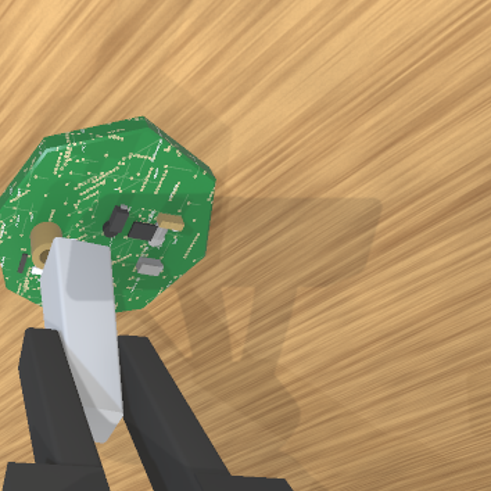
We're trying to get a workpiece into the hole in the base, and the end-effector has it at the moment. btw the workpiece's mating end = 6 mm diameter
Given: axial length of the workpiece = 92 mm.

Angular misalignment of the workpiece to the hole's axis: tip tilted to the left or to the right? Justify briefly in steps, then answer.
Tip at [71, 244]
50 mm back along its center line: [79, 327]
If it were straight, that would be at [86, 329]
The difference has a component of 6.8 px to the left
At about 2.98 px/mm, that's 6.8 / 2.98 = 2.3 mm
Its back end leans asin(2.3 / 50) = 3° that way, so its tip points to the right
Answer: right
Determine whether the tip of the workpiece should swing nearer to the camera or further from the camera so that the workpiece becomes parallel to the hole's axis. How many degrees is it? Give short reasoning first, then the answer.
Tip at [71, 244]
50 mm back along its center line: [79, 327]
If it were straight, that would be at [86, 329]
The difference has a component of 3.6 px nearer to the camera
At about 2.06 px/mm, that's 3.6 / 2.06 = 1.7 mm
Its back end leans asin(1.7 / 50) = 2° that way, so its tip points further from the camera
Answer: 2 deg nearer
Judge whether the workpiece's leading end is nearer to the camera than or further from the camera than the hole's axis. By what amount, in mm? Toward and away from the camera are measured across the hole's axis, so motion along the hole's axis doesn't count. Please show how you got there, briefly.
Tip at [71, 244], hole at [48, 257]
Gap along the axis ≈ 0.6 mm
Pushed straight in, it lands at [71, 243]
Its miss has a component of 8.9 px nearer to the camera
Scale that way ≈ 1.99 px/mm
Offset = 8.9 / 1.99 = 4.5 mm
Answer: 4.5 mm nearer
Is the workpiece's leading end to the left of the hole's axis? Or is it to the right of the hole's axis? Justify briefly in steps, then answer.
Tip at [71, 244], hole at [48, 257]
Gap along the axis ≈ 0.6 mm
Pushed straight in, it lands at [71, 243]
Its miss has a component of 25.1 px to the right
Scale that way ≈ 2.47 px/mm
Offset = 25.1 / 2.47 = 10.2 mm
Answer: right
